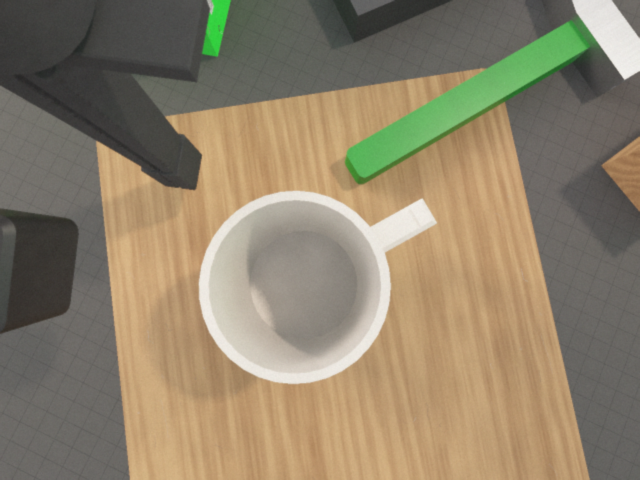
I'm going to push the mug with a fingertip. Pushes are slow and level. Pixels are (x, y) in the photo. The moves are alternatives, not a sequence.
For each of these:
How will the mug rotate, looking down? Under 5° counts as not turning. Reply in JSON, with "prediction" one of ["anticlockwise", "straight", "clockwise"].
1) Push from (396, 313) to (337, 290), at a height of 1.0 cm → {"prediction": "straight"}
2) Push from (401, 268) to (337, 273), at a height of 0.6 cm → {"prediction": "straight"}
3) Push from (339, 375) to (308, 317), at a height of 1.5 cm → {"prediction": "clockwise"}
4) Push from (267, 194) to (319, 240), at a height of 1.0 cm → {"prediction": "clockwise"}
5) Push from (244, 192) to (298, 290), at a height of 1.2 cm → {"prediction": "anticlockwise"}
